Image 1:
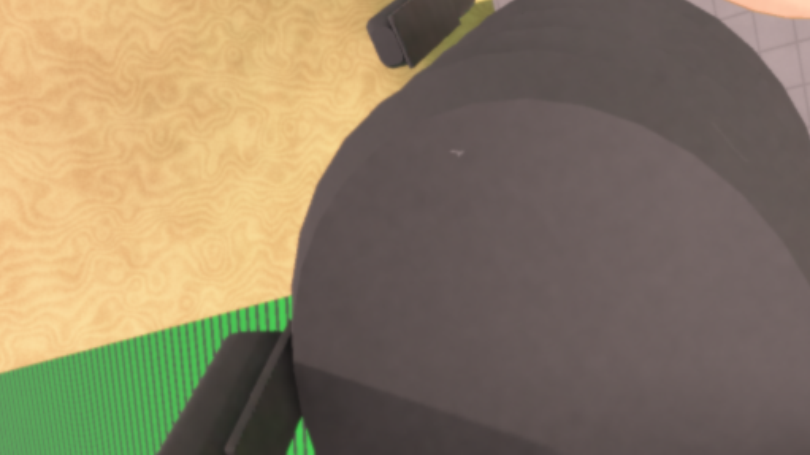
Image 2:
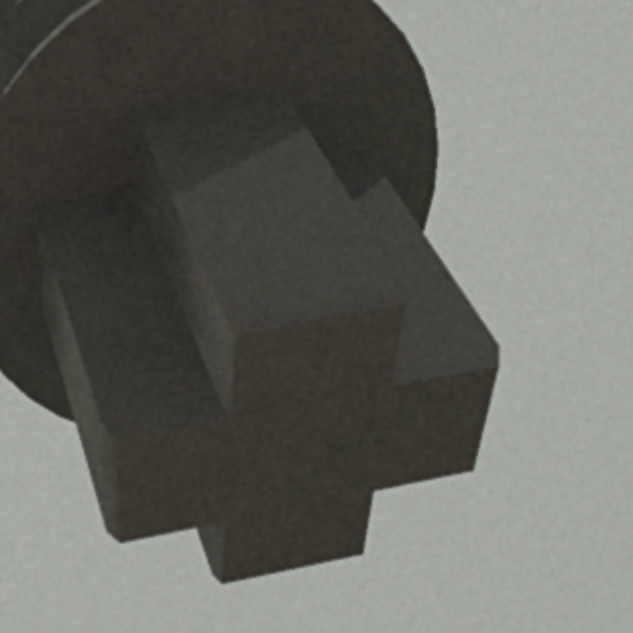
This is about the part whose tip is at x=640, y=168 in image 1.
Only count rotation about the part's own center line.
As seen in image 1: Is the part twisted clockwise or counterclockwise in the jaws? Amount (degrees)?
13 deg counterclockwise
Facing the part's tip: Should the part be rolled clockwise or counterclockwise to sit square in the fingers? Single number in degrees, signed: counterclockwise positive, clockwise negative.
13
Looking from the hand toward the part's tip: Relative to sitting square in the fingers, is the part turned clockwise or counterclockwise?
Counterclockwise
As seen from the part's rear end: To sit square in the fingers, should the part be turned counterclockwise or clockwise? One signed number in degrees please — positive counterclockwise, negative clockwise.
-13
